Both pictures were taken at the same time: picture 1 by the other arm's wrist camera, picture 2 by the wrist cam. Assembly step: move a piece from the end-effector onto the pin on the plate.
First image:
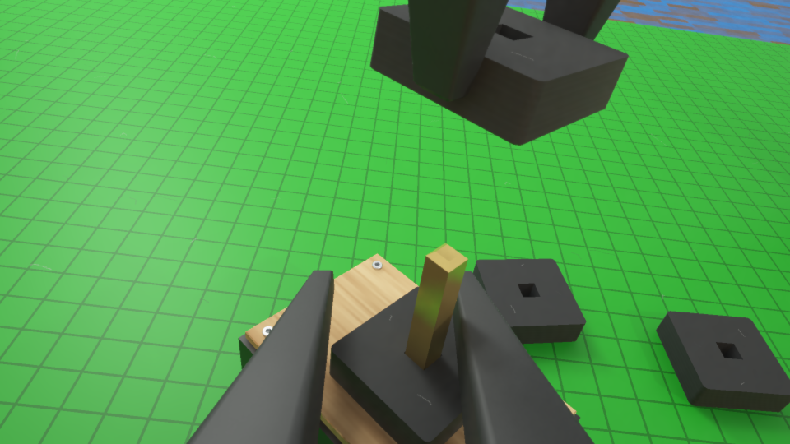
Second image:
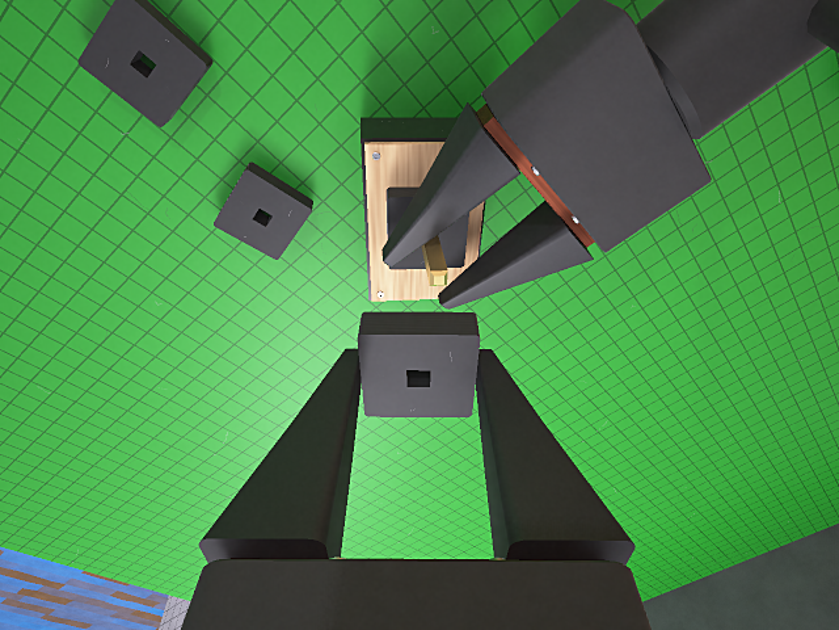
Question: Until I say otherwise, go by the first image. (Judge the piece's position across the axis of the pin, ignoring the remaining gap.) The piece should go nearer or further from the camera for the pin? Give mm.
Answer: Nearer, 14.8 mm.

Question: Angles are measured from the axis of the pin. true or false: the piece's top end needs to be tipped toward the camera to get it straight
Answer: true

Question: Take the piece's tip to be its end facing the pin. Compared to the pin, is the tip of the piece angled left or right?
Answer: Left.

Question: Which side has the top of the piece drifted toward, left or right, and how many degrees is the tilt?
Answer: Right, 3.0°

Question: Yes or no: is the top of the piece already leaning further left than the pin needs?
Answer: no
